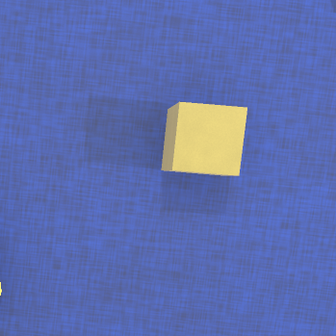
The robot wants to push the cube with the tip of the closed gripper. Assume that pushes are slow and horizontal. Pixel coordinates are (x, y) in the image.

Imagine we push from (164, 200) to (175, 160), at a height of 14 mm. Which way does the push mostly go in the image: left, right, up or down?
up

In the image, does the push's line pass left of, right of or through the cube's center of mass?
Left of it

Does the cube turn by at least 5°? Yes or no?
Yes
